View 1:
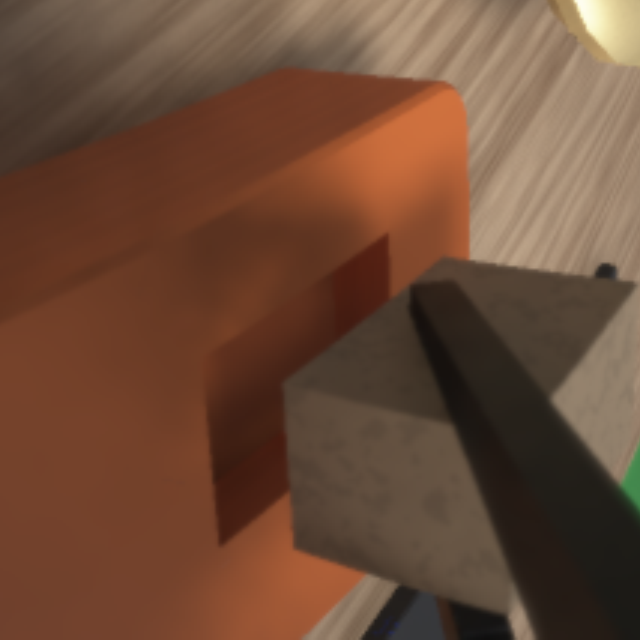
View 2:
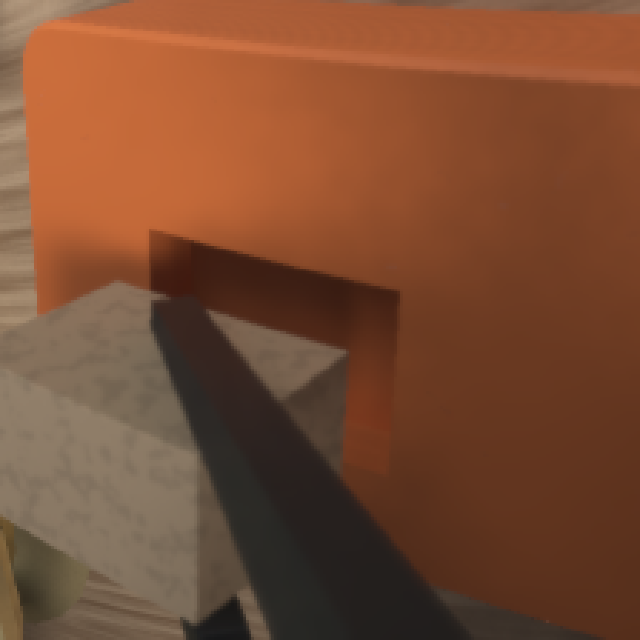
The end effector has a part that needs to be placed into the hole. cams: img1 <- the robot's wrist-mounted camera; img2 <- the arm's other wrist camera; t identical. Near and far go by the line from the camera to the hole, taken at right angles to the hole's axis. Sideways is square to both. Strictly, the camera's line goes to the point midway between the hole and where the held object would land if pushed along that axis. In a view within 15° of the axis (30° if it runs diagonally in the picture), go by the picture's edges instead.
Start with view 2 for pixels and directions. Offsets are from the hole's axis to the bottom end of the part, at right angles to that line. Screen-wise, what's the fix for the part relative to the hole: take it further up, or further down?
Take it further up on the screen.

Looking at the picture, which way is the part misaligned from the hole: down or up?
Down

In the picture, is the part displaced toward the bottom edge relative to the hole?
Yes
